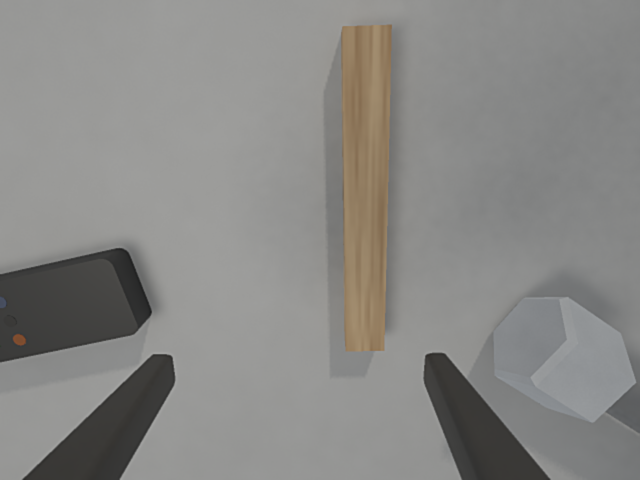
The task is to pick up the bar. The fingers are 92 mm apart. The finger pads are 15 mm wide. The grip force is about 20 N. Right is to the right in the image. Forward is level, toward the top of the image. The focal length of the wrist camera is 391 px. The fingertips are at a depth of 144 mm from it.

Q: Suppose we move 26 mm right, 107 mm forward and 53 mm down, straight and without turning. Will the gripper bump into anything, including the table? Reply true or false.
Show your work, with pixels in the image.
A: Path of the gripper's tip: [298, 367] to [364, 69]
Height above the table: 89 mm to 36 mm
Nothing is in the way.
Answer: false
